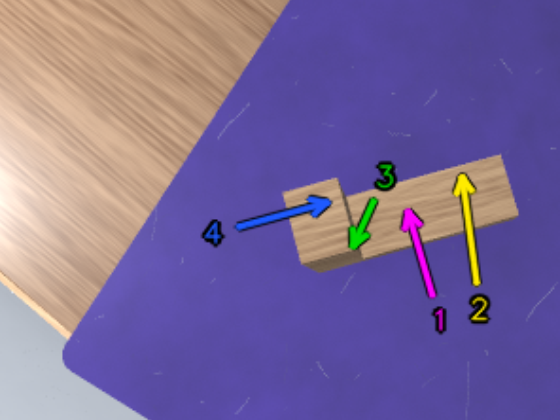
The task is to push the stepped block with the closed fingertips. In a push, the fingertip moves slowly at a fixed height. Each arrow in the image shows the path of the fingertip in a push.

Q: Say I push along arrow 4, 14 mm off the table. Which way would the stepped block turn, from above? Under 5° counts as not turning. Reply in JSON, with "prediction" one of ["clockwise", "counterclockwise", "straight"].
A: {"prediction": "clockwise"}
